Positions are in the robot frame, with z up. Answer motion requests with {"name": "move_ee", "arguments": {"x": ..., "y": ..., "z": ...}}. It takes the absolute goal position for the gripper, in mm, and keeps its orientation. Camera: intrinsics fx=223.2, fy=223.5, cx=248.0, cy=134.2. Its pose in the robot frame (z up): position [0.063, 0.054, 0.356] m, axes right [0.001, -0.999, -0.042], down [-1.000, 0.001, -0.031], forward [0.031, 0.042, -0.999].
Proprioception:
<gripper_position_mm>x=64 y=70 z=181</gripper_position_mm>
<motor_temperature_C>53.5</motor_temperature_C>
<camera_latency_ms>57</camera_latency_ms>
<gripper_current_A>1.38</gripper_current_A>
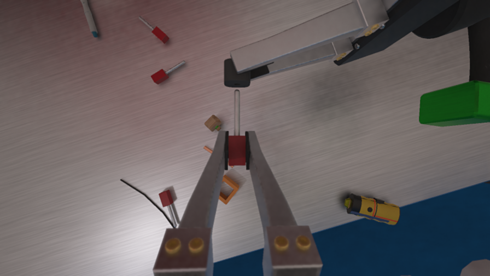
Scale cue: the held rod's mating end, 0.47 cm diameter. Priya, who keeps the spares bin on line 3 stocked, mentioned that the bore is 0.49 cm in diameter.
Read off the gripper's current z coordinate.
181 mm
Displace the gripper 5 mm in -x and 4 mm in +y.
{"name": "move_ee", "arguments": {"x": 59, "y": 74, "z": 181}}
